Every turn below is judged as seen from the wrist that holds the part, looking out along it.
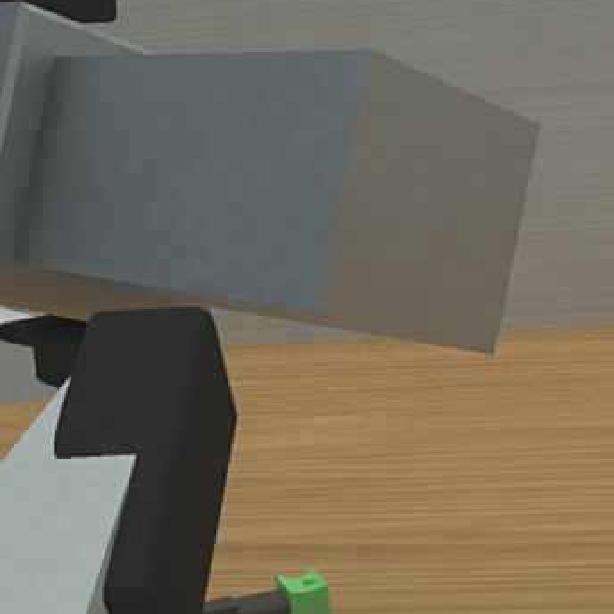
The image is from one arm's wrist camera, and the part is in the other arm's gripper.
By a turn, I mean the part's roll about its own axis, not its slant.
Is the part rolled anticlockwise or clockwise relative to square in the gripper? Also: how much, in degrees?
20° anticlockwise
